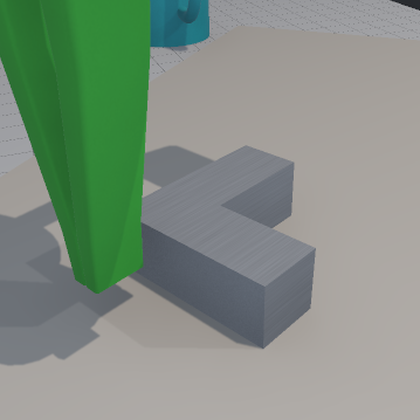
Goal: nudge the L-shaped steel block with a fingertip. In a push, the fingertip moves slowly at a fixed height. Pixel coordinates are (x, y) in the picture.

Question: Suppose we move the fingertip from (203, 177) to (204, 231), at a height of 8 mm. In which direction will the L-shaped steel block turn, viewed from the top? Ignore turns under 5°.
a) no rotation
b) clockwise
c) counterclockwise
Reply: a
